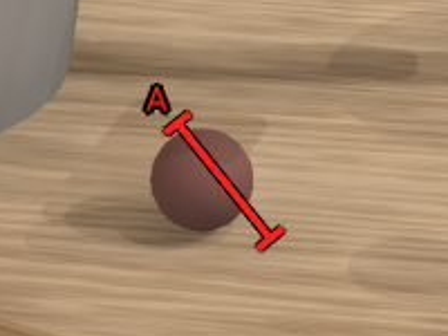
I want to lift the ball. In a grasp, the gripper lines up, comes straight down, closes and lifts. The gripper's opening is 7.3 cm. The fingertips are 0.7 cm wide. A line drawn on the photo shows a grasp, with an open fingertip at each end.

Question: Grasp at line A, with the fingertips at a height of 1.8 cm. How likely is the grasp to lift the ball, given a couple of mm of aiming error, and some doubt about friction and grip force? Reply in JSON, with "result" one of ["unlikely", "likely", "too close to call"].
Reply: {"result": "likely"}
